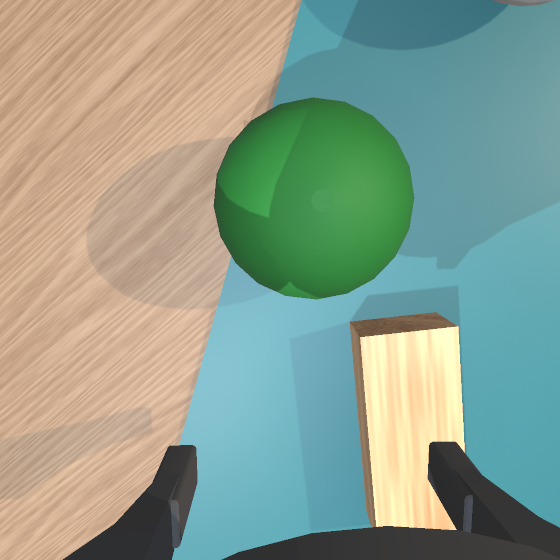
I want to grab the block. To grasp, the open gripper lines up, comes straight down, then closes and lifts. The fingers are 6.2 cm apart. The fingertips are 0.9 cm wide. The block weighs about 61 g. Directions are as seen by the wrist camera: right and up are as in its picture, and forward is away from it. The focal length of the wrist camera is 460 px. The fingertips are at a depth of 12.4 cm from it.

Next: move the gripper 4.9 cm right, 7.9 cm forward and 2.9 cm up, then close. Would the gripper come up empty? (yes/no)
no

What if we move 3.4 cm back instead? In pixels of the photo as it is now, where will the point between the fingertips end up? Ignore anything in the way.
[325, 531]

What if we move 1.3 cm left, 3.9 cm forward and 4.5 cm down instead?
[267, 545]

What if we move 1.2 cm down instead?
[312, 508]

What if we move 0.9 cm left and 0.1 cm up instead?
[278, 459]

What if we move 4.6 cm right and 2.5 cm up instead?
[482, 370]

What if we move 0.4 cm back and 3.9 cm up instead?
[313, 319]
